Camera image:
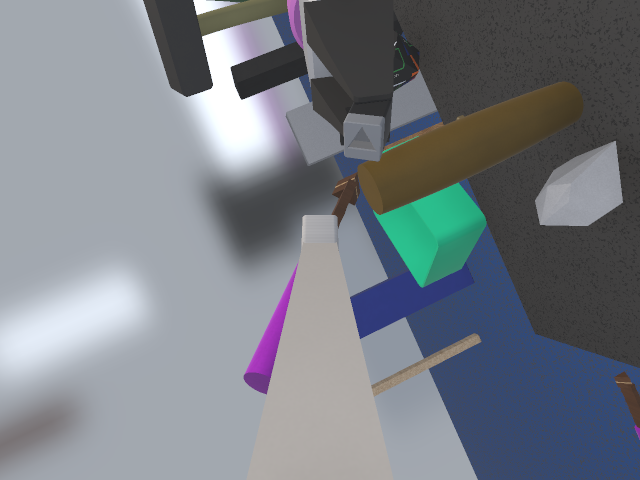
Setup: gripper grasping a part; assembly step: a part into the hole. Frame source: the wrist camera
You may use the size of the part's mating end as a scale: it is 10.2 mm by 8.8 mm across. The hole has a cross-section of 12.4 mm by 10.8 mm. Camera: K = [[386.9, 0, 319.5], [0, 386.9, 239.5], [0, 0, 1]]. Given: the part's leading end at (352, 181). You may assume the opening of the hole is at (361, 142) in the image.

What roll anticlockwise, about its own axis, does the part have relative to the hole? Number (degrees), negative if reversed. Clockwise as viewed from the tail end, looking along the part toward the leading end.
-22

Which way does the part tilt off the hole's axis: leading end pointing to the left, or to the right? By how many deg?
1 degree right

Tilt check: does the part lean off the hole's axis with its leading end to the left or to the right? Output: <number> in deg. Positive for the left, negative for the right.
-1

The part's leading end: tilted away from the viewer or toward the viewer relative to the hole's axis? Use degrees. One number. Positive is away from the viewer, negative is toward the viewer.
+1

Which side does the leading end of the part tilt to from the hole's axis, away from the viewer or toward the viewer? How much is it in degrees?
1 degree away
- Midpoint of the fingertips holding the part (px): (319, 248)
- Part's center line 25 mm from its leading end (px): (333, 223)
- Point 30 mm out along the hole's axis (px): (344, 184)
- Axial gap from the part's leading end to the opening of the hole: 27 mm
